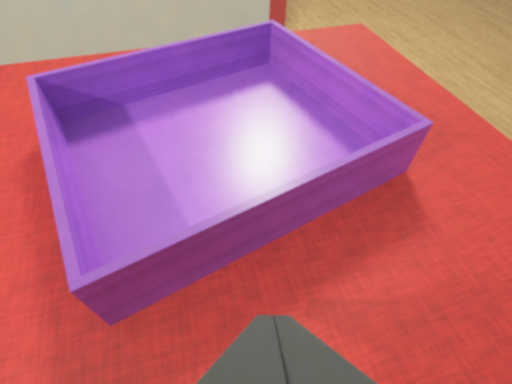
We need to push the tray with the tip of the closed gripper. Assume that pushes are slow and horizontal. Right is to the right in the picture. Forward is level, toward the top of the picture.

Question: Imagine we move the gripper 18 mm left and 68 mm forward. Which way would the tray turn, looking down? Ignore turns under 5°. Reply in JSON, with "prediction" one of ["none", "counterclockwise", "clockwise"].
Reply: {"prediction": "none"}

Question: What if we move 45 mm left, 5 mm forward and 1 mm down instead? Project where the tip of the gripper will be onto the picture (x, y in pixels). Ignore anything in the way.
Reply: (154, 308)

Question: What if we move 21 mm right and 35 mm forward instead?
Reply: (318, 240)

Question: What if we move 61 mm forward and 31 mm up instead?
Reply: (271, 146)

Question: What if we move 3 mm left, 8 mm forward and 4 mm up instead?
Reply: (265, 296)

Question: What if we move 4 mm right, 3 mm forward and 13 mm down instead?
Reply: (280, 323)
